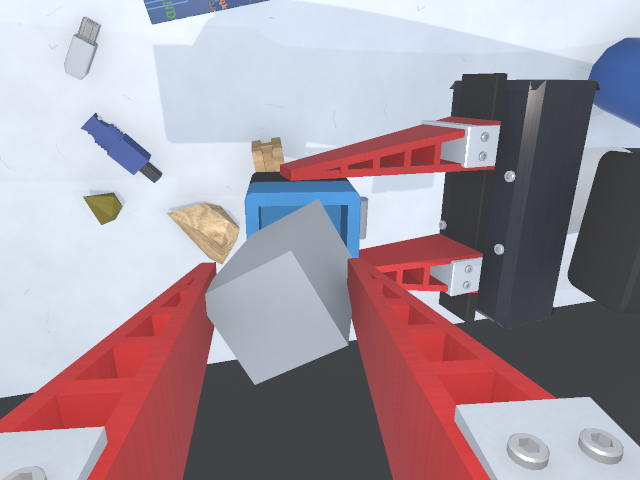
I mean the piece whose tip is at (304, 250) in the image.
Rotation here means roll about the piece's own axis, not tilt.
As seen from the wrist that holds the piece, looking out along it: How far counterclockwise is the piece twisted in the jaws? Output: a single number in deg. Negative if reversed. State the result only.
+30
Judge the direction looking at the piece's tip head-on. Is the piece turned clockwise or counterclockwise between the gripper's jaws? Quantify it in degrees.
clockwise, 30°
